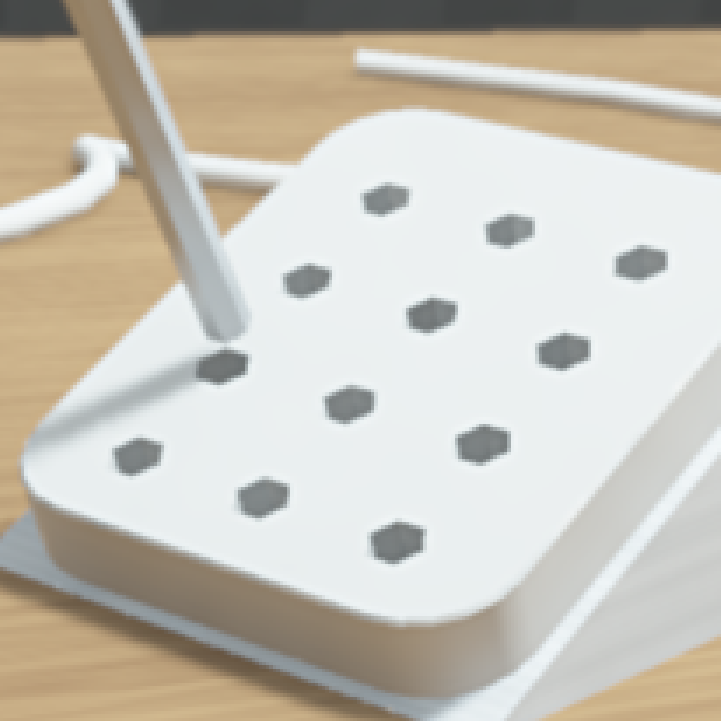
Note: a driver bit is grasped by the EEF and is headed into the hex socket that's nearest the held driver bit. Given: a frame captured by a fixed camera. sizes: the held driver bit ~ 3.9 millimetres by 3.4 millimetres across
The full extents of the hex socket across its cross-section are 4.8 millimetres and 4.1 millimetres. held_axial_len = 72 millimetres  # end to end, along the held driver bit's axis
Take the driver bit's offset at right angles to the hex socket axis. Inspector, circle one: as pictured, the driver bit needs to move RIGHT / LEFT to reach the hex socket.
Left
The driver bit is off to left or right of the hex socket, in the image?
Right
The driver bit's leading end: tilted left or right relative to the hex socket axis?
right
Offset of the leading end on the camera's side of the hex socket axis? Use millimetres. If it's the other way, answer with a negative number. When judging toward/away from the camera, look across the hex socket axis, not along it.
-1.5
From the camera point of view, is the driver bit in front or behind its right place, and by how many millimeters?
Behind, 1.5 mm
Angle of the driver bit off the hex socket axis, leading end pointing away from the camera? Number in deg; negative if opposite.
-2
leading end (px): (230, 329)
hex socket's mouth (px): (223, 366)
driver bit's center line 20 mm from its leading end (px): (144, 121)
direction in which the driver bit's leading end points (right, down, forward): [0.33, 0.74, 0.58]
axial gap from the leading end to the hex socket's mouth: 2.1 mm
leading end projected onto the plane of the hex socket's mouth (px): (236, 350)
